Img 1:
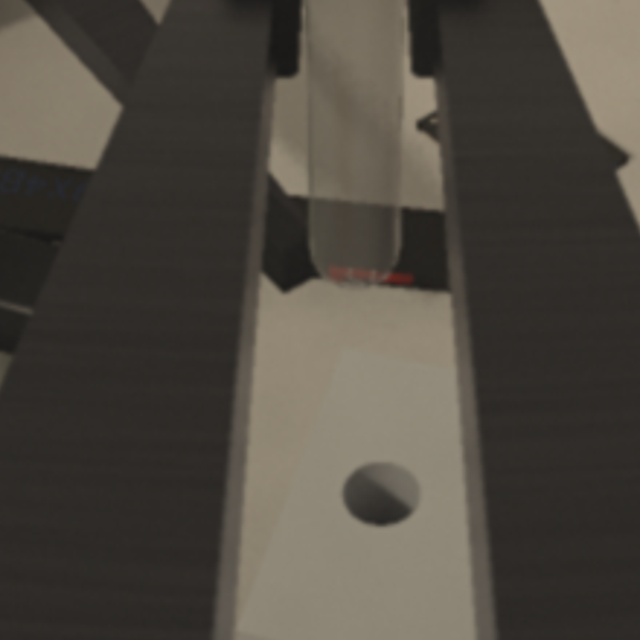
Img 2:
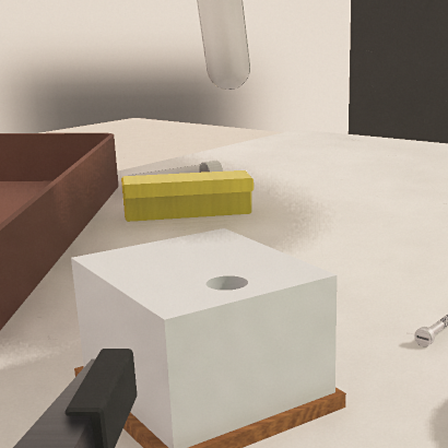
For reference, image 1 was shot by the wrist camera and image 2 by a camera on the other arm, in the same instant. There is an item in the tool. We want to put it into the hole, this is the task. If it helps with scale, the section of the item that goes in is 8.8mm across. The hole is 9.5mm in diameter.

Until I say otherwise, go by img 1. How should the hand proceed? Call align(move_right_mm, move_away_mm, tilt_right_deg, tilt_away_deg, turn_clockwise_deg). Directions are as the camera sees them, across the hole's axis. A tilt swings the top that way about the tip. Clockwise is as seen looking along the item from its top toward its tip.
align(3.0, 0.3, 0, -8, 0)
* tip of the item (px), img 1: (354, 278)
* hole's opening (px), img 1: (381, 493)
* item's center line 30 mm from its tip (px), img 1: (354, 29)
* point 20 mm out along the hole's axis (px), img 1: (383, 401)
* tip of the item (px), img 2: (231, 89)
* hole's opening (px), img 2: (227, 282)
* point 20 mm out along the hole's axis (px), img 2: (223, 195)
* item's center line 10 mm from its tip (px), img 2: (224, 37)
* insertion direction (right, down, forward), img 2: [0.00, 0.93, 0.36]
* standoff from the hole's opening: 42.3 mm
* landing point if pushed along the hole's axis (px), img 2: (237, 285)
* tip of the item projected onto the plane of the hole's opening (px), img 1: (356, 495)
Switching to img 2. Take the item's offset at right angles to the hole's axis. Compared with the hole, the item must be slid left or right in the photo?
Left
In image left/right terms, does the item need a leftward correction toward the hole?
Yes
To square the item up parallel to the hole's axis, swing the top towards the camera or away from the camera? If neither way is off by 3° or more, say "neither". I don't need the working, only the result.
away
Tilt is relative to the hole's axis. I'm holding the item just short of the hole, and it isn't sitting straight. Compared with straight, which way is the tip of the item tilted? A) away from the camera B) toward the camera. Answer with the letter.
A
